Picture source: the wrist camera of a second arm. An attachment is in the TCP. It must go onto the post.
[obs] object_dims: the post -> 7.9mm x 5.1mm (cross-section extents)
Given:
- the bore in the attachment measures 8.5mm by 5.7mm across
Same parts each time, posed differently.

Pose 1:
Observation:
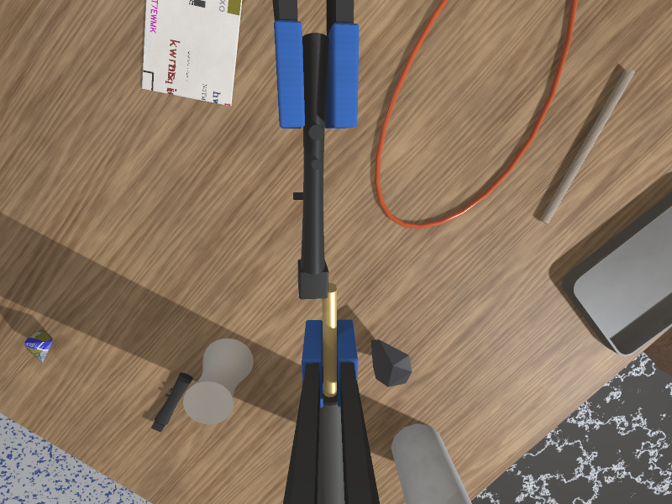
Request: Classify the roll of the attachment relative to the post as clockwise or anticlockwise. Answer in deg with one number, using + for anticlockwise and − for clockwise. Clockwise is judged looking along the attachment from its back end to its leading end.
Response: 7

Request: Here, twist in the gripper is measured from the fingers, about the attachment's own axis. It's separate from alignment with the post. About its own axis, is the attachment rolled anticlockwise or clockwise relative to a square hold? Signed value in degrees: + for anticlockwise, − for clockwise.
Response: 0

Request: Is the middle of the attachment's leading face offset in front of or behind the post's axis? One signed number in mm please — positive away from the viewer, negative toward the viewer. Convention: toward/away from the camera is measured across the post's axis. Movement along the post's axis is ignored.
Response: -3

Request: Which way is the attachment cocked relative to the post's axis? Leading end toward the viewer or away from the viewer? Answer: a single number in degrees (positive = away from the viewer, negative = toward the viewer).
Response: -1

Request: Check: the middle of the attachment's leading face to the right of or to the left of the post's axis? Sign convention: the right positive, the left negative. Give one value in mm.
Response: -6
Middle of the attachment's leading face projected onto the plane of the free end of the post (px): (312, 292)
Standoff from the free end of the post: 0 mm

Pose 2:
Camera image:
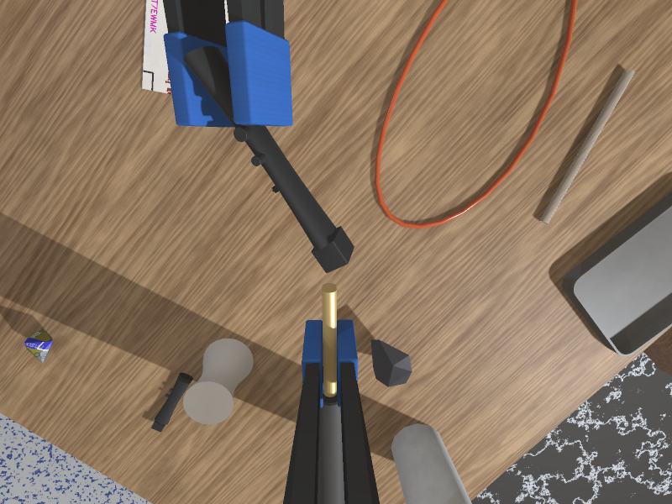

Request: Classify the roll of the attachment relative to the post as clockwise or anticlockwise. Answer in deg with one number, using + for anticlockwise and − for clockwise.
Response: -17

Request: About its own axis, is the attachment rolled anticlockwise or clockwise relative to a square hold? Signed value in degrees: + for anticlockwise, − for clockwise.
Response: 12

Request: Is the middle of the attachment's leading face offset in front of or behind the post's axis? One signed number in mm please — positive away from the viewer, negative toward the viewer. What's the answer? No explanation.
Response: 3

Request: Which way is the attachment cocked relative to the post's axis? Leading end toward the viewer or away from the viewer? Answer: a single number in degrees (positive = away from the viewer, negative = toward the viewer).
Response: 2

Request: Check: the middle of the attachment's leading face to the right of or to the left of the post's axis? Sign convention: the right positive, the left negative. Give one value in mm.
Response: 4
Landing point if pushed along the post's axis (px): (340, 283)
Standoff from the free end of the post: 9 mm

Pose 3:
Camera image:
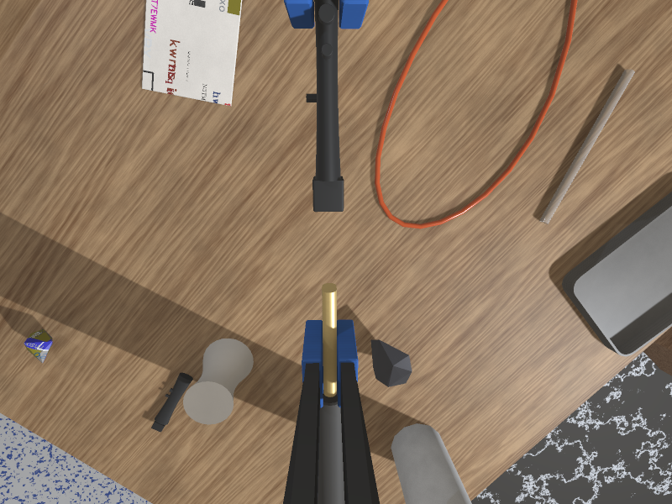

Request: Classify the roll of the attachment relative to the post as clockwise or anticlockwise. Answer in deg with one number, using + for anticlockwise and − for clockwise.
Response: 0

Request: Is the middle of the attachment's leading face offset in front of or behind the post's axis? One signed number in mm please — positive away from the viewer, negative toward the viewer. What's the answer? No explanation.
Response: 0

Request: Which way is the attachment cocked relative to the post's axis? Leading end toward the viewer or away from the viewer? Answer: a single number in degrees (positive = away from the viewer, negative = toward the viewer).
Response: 0

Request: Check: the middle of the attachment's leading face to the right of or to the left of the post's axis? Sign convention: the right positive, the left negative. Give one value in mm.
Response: 0
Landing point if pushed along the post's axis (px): (329, 287)
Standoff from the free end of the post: 28 mm

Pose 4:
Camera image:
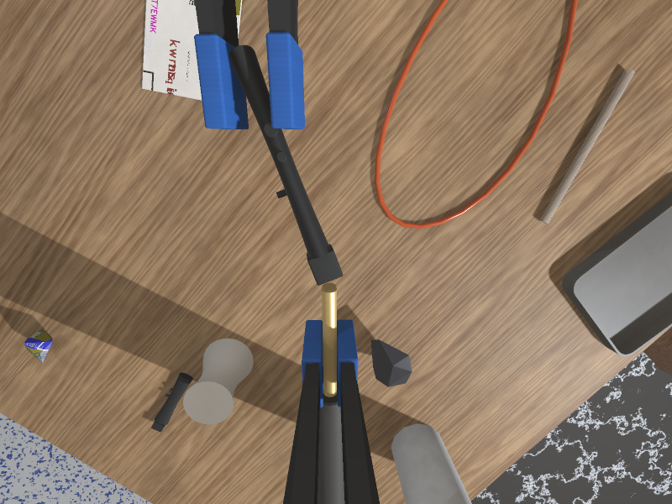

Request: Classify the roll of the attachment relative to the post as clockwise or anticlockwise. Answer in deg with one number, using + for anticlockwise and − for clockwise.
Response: 6

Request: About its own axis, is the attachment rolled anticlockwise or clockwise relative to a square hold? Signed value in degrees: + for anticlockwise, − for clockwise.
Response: 11

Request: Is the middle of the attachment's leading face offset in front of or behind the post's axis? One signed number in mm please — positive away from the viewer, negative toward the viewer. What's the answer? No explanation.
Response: 2

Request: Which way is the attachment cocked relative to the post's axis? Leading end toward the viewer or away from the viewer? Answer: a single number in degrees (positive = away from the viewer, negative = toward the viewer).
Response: -5

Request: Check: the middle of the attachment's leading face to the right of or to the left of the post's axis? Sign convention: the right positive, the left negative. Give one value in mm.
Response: 0
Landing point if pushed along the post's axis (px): (329, 285)
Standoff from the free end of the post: 4 mm

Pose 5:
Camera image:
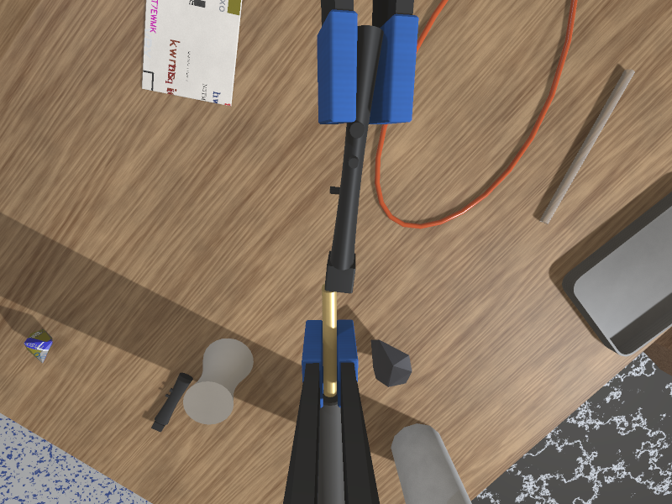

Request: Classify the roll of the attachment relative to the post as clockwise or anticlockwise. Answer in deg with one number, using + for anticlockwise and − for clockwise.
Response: -4

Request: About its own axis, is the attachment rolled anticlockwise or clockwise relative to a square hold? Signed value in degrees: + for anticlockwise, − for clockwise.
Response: -14

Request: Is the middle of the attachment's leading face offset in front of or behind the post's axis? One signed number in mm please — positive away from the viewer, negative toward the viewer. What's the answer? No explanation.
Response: -1

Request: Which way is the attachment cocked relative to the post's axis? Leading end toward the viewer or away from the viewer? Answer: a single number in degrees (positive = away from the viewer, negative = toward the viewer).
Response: 5

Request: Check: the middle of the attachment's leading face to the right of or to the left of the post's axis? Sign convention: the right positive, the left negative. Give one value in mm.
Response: 3
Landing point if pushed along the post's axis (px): (339, 288)
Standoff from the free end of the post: 2 mm

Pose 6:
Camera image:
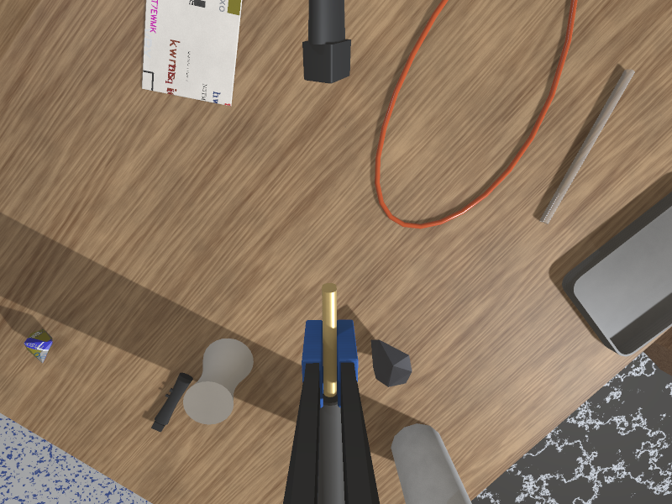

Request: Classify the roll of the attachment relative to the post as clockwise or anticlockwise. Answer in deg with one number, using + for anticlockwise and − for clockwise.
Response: -29

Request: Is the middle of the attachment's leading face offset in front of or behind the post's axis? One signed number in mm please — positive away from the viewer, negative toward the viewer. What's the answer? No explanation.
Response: 4

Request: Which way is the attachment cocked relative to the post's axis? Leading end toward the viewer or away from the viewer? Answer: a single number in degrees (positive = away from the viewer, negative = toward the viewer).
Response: 20

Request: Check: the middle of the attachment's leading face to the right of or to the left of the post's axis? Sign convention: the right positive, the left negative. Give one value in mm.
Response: 0
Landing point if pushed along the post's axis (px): (329, 282)
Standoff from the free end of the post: 65 mm

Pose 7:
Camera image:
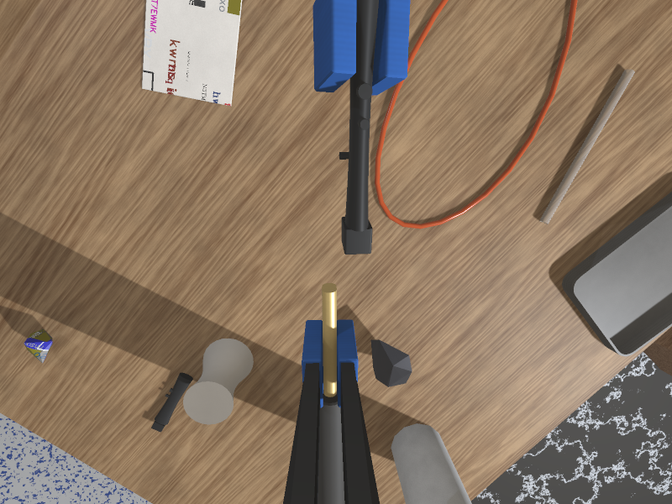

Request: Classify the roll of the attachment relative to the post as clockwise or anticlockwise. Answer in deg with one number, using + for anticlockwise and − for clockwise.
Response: 3

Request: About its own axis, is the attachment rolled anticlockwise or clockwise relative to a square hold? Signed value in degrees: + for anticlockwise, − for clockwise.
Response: -11

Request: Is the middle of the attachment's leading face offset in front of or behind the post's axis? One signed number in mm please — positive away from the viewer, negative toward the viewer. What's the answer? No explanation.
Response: 8

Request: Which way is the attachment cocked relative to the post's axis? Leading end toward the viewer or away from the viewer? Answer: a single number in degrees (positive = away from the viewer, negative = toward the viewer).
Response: 7

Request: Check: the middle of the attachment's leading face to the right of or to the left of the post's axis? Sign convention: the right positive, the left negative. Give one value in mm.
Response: 9
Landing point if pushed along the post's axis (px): (355, 278)
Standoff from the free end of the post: 12 mm

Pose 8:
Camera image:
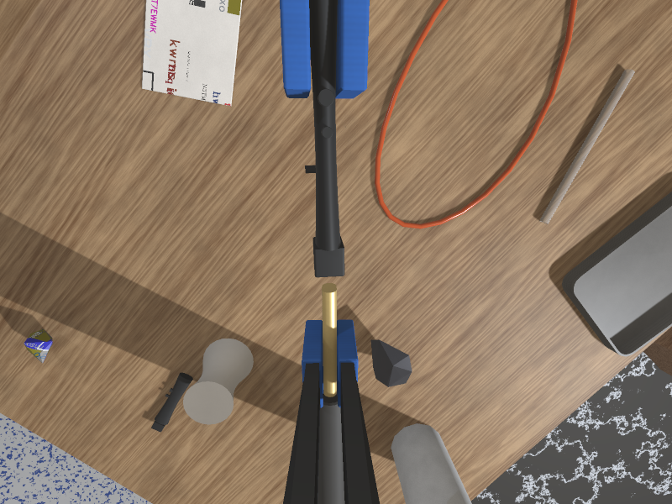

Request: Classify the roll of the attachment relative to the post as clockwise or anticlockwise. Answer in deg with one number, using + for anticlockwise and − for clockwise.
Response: 4

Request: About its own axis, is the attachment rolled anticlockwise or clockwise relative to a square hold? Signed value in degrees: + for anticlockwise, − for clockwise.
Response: -1

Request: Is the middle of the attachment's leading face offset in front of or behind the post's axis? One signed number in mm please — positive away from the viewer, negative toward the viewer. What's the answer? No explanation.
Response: -5

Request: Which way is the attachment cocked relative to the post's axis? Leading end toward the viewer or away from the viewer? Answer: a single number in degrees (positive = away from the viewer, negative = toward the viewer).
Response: 1

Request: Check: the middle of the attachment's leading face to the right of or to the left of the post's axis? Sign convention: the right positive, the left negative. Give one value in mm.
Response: 0
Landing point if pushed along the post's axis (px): (328, 293)
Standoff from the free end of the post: 9 mm
